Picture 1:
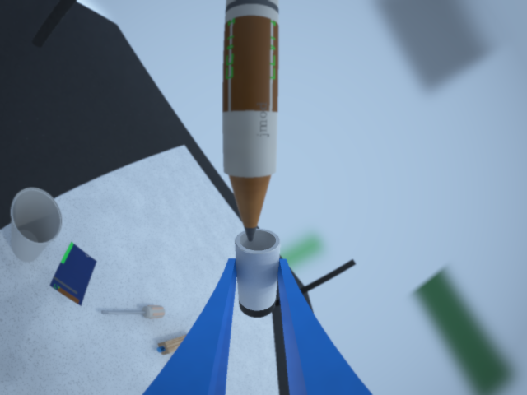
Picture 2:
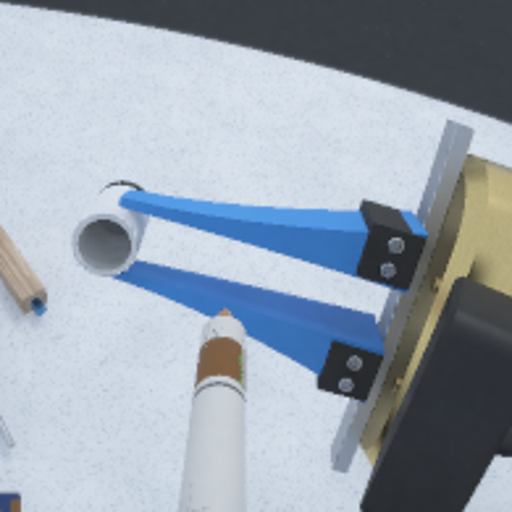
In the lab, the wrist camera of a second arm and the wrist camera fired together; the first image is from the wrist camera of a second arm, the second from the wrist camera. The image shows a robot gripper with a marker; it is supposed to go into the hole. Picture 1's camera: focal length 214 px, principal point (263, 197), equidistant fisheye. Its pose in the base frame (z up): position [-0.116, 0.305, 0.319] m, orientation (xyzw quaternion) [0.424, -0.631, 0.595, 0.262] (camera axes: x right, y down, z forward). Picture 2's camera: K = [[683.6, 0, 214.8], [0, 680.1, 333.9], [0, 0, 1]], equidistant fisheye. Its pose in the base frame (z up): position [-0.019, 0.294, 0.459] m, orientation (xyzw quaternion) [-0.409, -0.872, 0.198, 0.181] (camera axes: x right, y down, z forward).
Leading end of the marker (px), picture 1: (250, 240)
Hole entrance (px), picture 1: (257, 239)
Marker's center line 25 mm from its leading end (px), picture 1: (249, 132)
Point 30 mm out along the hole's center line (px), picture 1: (258, 175)
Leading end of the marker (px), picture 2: (225, 309)
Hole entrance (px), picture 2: (104, 245)
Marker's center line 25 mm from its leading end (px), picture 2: (222, 349)
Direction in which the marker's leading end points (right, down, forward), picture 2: [0.04, -0.42, 0.91]
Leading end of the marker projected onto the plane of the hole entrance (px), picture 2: (224, 277)
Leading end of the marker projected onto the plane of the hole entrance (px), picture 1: (251, 305)
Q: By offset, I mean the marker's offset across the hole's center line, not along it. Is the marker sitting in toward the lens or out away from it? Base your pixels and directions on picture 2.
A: out
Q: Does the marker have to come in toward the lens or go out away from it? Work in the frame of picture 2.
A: in
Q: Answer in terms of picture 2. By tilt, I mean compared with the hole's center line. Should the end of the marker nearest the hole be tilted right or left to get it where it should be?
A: left
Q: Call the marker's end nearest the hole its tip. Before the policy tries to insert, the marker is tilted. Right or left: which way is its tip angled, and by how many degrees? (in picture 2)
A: Right, 2 degrees
